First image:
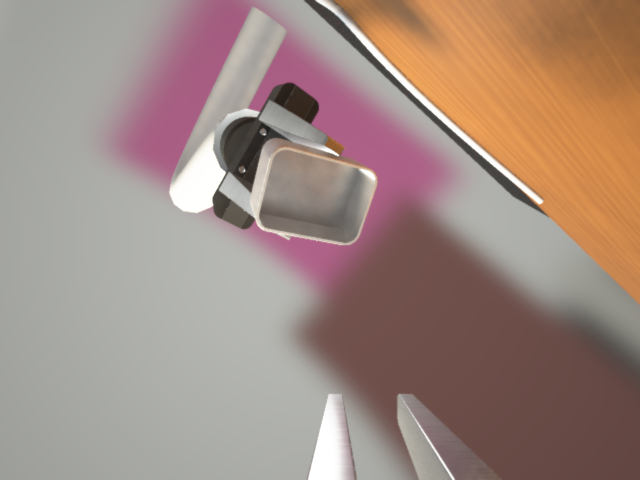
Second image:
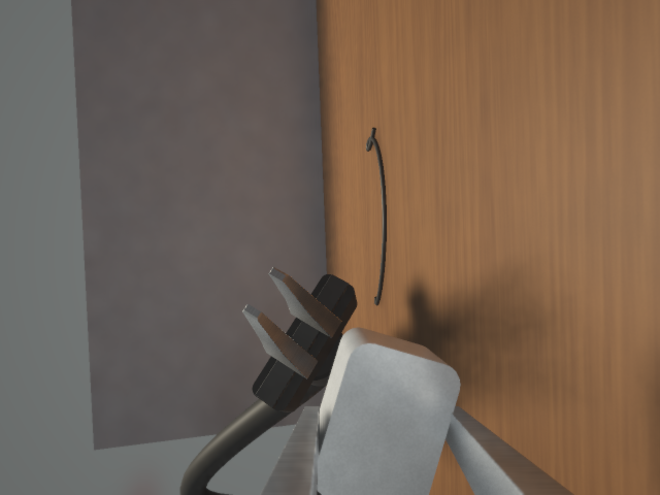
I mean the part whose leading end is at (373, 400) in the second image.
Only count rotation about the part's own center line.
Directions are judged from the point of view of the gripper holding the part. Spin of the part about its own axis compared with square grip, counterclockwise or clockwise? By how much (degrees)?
Clockwise, 17.1 deg
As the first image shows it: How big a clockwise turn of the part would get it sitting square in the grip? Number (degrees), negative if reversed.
17.1
